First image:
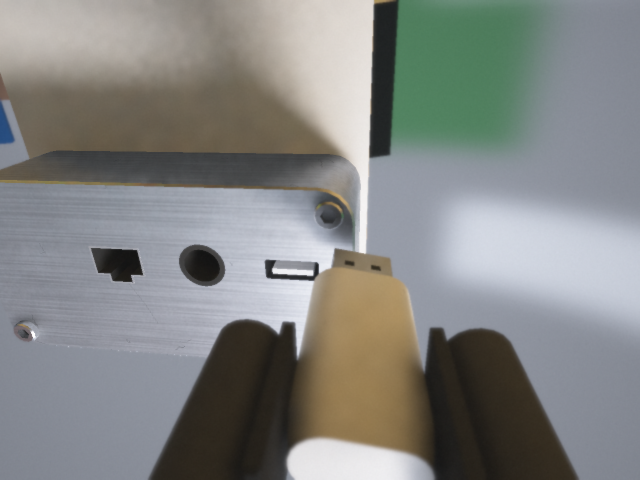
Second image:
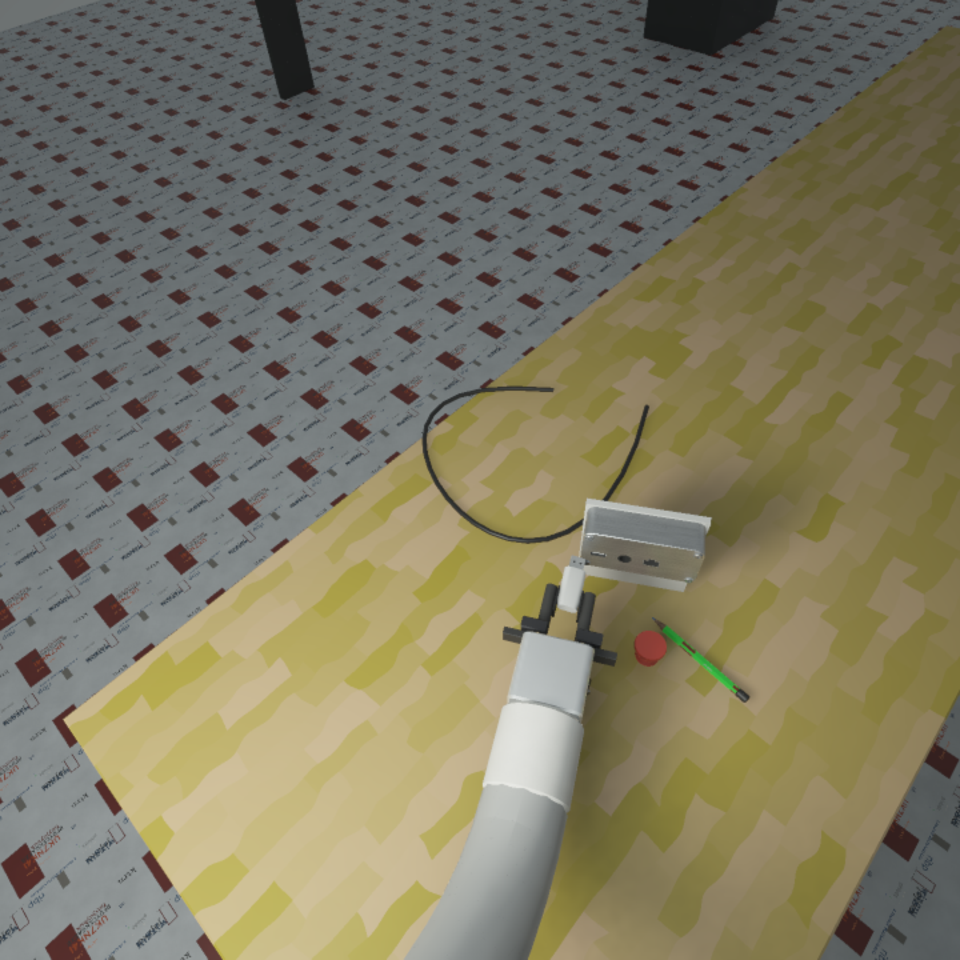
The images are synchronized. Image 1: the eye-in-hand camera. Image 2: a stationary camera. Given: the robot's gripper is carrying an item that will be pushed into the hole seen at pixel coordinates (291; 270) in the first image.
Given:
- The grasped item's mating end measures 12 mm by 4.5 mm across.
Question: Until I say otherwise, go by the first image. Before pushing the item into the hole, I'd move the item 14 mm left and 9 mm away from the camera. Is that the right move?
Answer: Not yet. Swing the item's tail end 2.2° left, pivoting on its leading end. Turn it 9.9° counterclockwise, as seen from its tail end. Then make that move, and guide it straight in.

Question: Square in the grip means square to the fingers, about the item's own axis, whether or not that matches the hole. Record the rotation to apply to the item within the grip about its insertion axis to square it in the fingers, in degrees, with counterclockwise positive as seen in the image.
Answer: +9.9°

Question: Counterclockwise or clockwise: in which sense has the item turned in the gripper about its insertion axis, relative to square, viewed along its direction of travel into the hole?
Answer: Clockwise
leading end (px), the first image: (360, 261)
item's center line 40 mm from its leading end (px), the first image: (360, 414)
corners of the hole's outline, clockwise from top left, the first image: (264, 259), (318, 262), (319, 281), (266, 278)
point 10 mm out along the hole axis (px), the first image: (282, 294)
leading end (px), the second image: (578, 558)
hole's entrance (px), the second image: (598, 554)
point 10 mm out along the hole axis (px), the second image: (596, 564)
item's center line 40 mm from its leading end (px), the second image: (568, 600)
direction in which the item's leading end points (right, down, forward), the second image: [0.27, -0.78, 0.57]
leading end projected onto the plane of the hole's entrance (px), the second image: (578, 554)
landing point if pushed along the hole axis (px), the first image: (361, 253)
